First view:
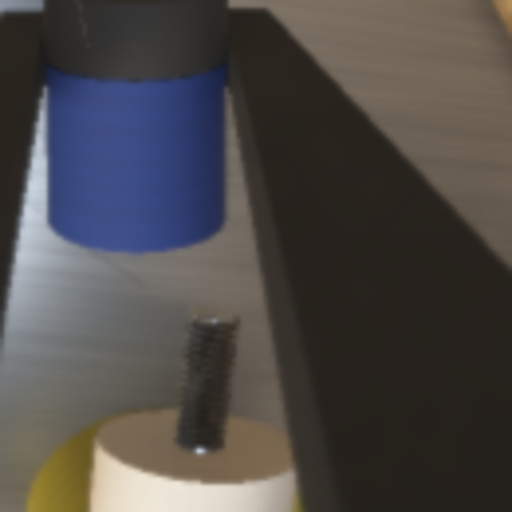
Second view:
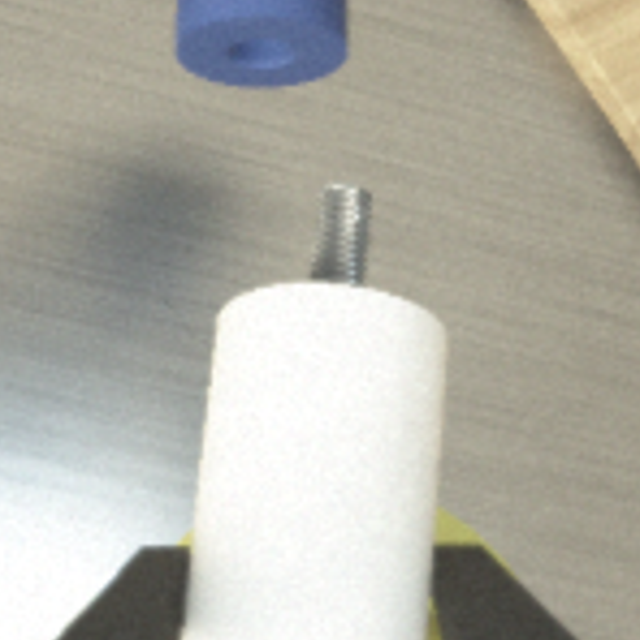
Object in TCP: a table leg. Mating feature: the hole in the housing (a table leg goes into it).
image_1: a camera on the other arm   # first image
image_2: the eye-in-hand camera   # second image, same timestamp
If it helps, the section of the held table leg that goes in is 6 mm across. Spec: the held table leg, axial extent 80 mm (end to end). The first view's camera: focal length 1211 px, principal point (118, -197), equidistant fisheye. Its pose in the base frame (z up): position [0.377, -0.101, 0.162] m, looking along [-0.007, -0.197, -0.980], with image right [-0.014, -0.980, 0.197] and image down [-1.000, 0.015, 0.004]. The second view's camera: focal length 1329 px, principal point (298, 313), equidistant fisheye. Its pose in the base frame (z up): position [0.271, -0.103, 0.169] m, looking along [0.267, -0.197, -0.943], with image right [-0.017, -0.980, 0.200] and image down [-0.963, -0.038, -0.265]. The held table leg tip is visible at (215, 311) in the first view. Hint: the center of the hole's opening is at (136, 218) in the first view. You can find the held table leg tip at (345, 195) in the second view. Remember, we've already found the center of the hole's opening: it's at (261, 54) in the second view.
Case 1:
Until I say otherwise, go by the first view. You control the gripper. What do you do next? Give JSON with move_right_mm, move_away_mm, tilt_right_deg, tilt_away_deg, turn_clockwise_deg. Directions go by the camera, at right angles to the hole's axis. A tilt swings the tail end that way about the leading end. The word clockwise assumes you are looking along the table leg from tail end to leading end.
{"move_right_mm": -8.4, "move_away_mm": -6.2, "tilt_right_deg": 6, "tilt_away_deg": 11, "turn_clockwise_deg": 0}
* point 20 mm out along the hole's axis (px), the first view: (137, 385)
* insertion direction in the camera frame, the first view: [-0.01, -1.00, -0.04]
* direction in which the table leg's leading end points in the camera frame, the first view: [0.10, -0.98, 0.15]
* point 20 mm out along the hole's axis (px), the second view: (262, 235)
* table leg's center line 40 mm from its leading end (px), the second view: (311, 565)
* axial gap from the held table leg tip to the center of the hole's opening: 13.9 mm
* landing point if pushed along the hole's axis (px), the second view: (342, 75)
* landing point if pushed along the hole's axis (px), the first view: (217, 197)
